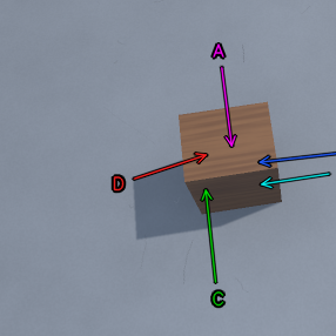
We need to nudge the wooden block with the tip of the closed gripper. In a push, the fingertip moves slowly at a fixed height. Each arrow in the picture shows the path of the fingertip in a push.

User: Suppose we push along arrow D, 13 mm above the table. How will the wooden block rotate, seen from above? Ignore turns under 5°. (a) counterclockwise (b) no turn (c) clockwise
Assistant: c

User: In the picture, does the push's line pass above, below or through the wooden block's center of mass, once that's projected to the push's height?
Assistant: Above it

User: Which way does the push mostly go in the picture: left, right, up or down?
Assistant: right

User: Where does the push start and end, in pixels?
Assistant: From [134, 178] to [205, 155]
